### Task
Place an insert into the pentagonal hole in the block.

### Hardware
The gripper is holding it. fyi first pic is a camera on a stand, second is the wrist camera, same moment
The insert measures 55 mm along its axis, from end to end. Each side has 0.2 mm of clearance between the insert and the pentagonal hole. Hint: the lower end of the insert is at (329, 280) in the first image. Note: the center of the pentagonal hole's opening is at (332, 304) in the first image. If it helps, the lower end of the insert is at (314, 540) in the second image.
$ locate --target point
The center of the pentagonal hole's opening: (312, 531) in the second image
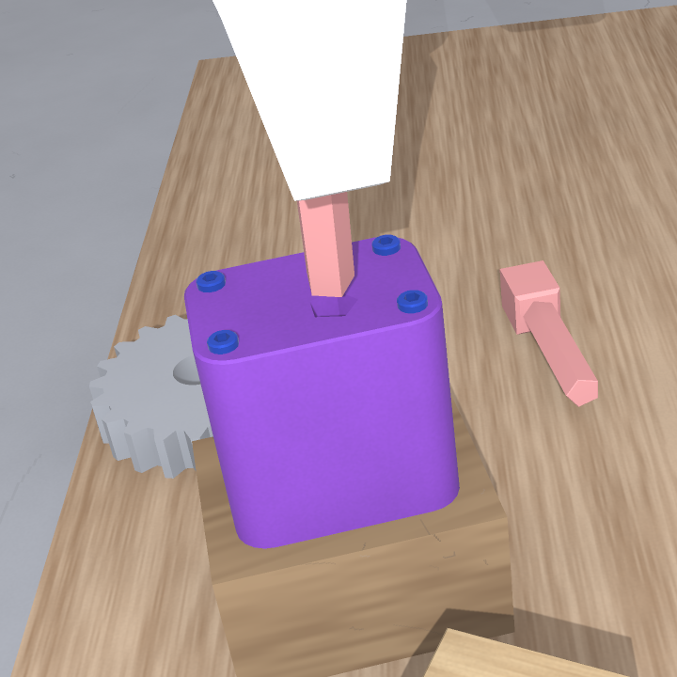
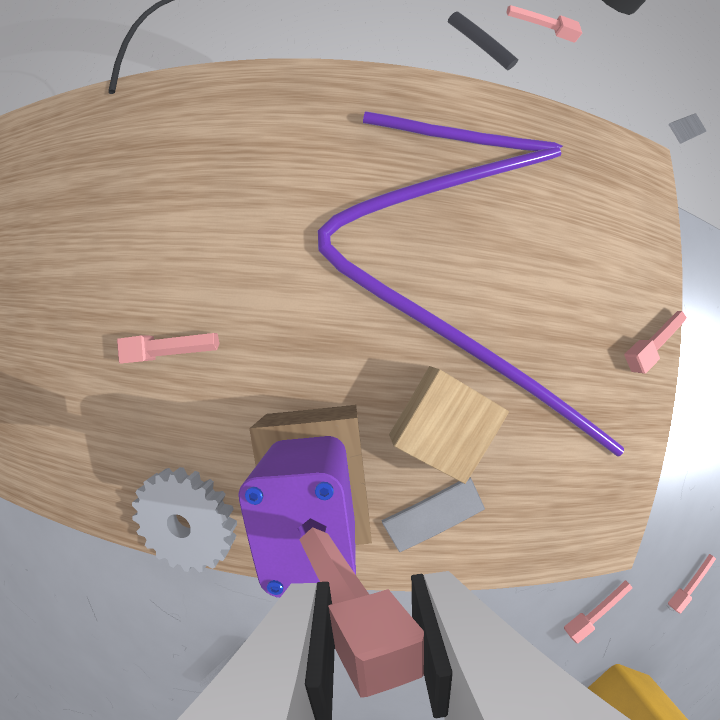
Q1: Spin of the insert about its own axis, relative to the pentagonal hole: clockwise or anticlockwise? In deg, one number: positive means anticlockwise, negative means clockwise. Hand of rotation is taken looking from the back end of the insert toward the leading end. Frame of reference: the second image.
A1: -2
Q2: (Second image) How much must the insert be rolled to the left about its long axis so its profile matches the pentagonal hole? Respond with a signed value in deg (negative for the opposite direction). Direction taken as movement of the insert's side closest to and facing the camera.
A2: 2
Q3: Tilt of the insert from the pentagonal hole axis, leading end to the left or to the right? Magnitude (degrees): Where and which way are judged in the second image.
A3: left, 18 degrees
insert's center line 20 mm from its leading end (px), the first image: (320, 203)
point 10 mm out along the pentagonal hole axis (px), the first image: (325, 257)
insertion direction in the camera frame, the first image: [0.13, 0.82, 0.56]
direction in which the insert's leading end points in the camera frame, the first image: [0.07, 0.59, 0.80]
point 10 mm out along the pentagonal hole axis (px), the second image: (309, 548)
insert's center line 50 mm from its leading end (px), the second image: (383, 654)
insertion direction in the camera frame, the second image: [-0.02, -0.05, 1.00]
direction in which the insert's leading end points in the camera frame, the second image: [-0.35, -0.02, 0.94]
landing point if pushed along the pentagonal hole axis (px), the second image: (315, 531)
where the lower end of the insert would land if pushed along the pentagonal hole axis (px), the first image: (333, 307)
